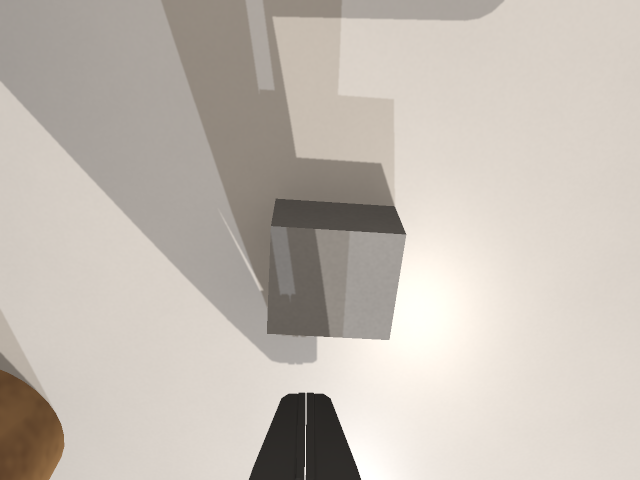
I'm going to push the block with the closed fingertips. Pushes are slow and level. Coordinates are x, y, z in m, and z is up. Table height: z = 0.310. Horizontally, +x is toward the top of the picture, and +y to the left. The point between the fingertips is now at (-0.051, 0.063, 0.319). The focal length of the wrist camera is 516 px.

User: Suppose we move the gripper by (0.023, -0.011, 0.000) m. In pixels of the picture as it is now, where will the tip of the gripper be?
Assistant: (364, 306)

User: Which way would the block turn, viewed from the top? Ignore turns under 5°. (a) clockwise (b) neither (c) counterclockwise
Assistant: c
